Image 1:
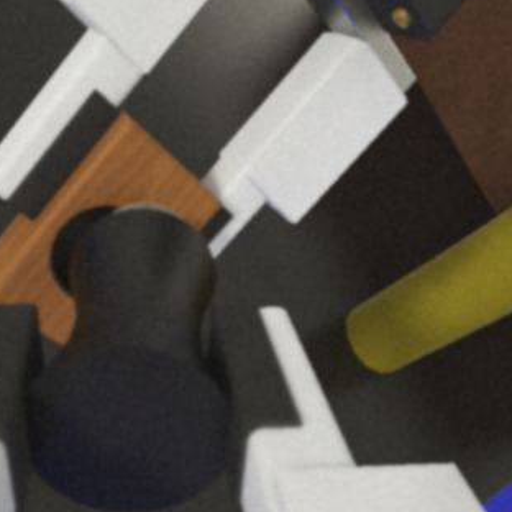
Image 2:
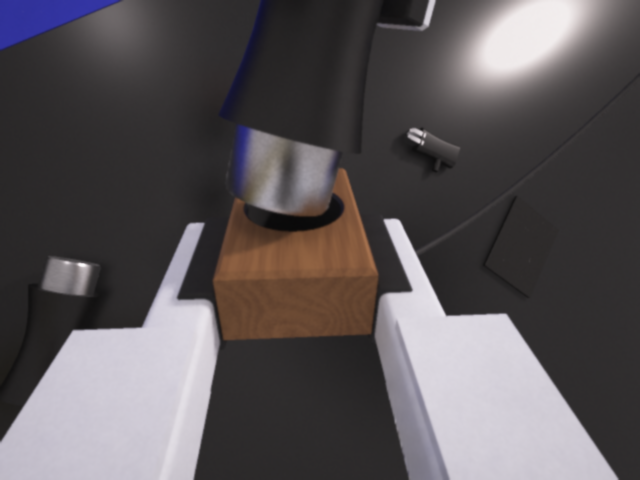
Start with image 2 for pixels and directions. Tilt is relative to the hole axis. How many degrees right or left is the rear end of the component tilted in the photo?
15.1° right.

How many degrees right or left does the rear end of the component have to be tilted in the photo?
15.1° left.

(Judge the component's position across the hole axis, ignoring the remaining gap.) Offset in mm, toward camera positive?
9.6 mm

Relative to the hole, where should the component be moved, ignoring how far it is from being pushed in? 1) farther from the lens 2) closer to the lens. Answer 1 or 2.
1

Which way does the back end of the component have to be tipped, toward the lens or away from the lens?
Toward the lens

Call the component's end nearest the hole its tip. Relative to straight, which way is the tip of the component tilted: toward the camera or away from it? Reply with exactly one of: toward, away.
toward

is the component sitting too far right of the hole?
no

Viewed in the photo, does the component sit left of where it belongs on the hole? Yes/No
Yes

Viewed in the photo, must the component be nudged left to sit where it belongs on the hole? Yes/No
No
